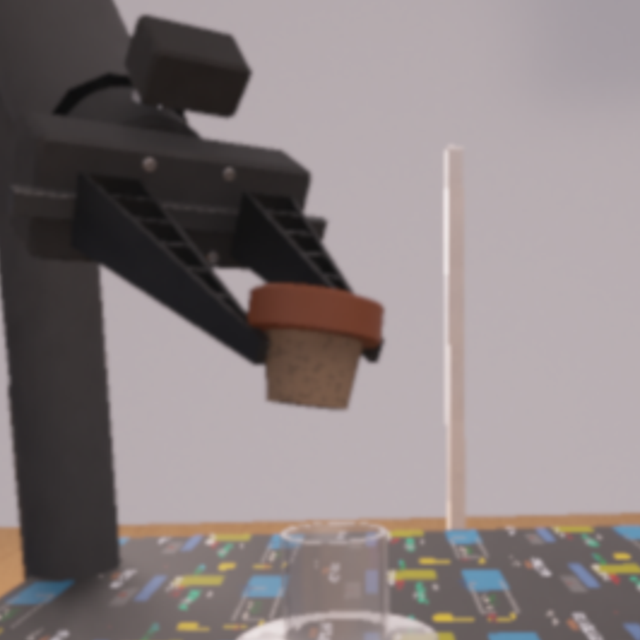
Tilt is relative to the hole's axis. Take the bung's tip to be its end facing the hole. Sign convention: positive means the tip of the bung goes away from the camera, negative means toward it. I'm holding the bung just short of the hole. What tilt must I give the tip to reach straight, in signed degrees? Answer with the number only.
6
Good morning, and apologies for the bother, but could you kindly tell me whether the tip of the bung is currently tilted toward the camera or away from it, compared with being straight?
Toward
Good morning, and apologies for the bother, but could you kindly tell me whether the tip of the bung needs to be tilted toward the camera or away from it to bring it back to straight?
Away
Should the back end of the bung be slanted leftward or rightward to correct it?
It should be slanted leftward.
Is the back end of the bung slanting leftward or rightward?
It slants rightward.
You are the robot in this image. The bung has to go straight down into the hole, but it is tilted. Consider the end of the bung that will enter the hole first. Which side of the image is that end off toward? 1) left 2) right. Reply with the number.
1
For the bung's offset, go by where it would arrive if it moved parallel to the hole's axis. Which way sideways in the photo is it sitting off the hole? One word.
left
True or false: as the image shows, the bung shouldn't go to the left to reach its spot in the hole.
True
